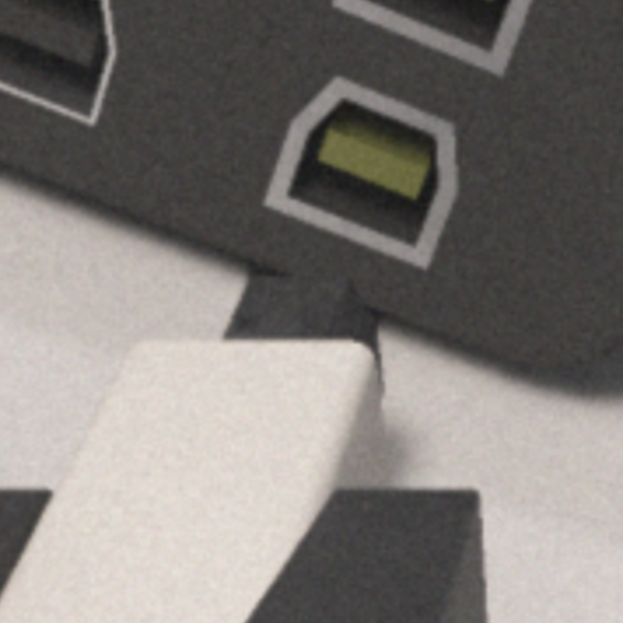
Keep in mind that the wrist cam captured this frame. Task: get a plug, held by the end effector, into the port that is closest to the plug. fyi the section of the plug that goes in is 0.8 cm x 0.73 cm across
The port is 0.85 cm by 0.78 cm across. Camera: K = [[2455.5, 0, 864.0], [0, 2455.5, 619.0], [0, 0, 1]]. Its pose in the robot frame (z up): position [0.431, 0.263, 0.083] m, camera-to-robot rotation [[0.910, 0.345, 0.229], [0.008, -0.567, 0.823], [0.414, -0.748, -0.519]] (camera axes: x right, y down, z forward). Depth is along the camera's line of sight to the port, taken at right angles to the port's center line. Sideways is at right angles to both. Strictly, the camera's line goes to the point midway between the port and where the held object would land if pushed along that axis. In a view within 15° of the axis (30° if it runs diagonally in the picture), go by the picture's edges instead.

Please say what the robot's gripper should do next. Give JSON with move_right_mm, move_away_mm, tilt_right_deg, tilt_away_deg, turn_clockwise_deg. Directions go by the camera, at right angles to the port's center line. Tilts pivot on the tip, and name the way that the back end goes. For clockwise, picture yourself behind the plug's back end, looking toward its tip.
{"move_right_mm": -0.3, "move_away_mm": -2.3, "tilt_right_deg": 0, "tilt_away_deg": 0, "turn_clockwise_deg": 24}
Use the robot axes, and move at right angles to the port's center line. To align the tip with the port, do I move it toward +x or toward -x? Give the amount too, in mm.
-x, 0.2 mm
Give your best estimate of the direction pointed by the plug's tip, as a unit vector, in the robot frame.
[-0.01, 1.00, 0.00]
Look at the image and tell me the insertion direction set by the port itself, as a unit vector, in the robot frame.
[0.00, 1.00, 0.00]
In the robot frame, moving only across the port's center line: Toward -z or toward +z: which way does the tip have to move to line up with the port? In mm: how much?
+z, 2.3 mm
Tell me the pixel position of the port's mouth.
(370, 169)
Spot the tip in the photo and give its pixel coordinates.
(308, 332)
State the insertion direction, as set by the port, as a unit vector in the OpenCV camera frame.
[0.01, -0.57, 0.82]
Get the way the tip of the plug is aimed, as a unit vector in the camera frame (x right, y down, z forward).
[0.00, -0.57, 0.82]
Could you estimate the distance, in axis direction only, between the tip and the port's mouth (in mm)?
17.3 mm
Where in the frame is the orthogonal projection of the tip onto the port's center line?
(317, 297)
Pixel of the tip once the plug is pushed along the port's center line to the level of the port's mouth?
(362, 202)
